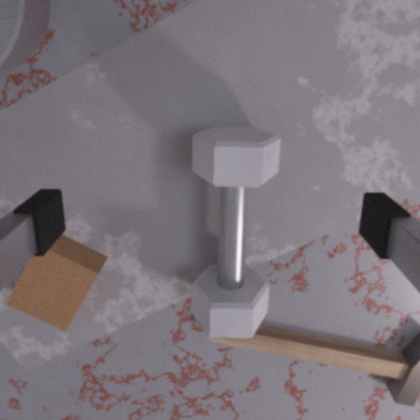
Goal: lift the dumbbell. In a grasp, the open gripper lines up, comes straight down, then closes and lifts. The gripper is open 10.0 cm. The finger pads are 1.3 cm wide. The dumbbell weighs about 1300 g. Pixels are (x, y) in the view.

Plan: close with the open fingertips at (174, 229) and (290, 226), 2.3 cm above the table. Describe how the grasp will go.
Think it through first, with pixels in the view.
Way in: clear.
The fingers overlap it by 1.9 cm from their tips.
Width at the pads: 2.4 cm
Once gripped, the pads press on it head-on.
Weight: about 1300 g
Center of mass: (232, 230), 0.1 cm horizontally from the middle of where it's gripped
The pads can hold that.
Answer: It's held firmly, and lifts cleanly.
